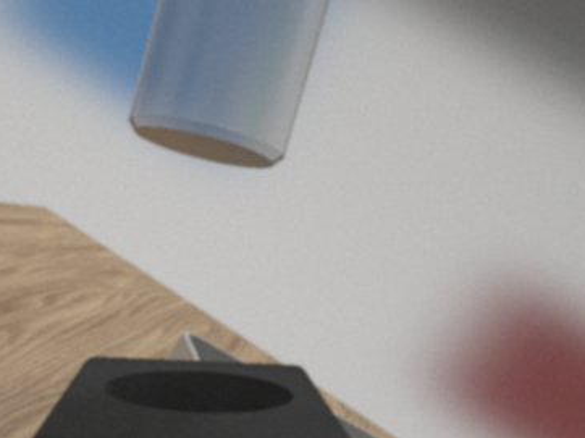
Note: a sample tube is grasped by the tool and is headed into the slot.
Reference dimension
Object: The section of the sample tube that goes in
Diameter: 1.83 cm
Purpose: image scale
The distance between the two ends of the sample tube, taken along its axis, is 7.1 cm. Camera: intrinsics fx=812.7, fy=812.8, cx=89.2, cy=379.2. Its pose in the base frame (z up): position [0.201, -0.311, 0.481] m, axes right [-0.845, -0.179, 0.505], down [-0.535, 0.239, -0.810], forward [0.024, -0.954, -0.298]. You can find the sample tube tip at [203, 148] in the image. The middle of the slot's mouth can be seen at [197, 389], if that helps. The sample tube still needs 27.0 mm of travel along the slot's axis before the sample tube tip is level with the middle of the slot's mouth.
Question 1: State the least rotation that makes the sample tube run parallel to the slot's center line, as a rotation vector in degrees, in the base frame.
[-5, 13, 3]
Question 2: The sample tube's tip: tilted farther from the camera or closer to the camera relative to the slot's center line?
Closer
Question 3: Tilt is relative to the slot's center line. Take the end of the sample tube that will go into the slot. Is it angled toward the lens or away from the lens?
Toward the lens
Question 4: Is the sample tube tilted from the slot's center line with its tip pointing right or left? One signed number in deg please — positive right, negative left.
-13
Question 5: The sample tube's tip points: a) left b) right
a
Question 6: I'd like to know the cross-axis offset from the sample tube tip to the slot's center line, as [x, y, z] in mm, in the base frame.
[-0.7, 5.4, 0.6]
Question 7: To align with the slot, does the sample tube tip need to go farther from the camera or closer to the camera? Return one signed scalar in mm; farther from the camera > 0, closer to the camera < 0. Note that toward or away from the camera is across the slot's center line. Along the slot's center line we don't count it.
-5.5
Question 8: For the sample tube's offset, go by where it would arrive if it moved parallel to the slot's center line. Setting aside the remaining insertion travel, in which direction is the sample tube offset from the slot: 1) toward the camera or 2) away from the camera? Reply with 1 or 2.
2
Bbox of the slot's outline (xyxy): [104, 370, 293, 413]
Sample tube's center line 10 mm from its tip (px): [227, 59]
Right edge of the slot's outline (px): [293, 394]
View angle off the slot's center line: 77 degrees
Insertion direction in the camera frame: [-0.02, 0.98, 0.21]
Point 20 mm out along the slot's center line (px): [206, 211]
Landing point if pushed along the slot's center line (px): [192, 379]
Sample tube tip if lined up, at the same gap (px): [209, 145]
